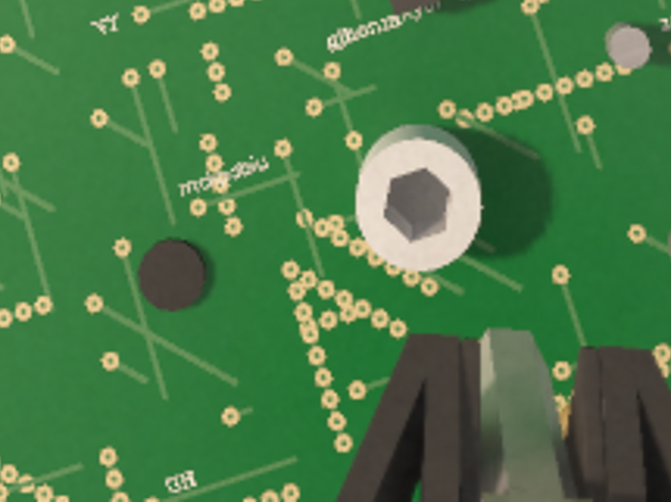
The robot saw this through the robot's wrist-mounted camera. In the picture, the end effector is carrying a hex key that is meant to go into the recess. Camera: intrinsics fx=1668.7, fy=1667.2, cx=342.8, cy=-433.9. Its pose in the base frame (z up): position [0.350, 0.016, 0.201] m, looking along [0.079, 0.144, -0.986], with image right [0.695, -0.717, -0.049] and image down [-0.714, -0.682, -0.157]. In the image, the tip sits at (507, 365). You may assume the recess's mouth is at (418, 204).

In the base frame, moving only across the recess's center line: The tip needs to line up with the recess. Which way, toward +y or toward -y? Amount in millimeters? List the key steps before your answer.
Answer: Move to the right ≈ -6.8 mm, along [0.70, -0.72, 0.00]
Move toward the bottom of the picture ≈ -4.6 mm, along [-0.72, -0.70, 0.00]
y: -6.8 × -0.72 + -4.6 × -0.7 = 8.1 mm
So: +y, 8.1 mm
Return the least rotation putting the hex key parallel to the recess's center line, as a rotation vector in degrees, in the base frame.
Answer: [0, 0, 0]
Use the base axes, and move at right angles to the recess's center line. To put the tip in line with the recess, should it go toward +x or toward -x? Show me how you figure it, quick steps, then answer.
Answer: Move to the right ≈ -6.8 mm, along [0.70, -0.72, 0.00]
Move toward the bottom of the picture ≈ -4.6 mm, along [-0.72, -0.70, 0.00]
x: -6.8 × 0.7 + -4.6 × -0.72 = -1.4 mm
So: -x
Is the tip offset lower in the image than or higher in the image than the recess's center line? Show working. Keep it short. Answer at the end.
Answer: Tip at (507, 365), recess at (418, 204)
Gap along the axis ≈ 32.7 mm
Pushed straight in, it lands at (490, 256)
Its miss has a component of 51.2 px toward the bottom of the picture
Scale that way ≈ 11.02 px/mm
Offset = 51.2 / 11.02 = 4.6 mm
So: Lower
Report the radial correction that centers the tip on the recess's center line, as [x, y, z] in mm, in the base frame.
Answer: [-1.4, 8.1, 0.0]
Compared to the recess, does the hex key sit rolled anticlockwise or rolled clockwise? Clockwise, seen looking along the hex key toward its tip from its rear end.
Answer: Clockwise
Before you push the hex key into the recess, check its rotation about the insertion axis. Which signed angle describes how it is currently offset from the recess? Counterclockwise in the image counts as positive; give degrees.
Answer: -21°
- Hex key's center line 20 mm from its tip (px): (522, 464)
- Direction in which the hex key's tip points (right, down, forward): [0.05, 0.16, 0.99]
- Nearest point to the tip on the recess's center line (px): (416, 299)
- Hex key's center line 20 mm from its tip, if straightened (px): (522, 464)
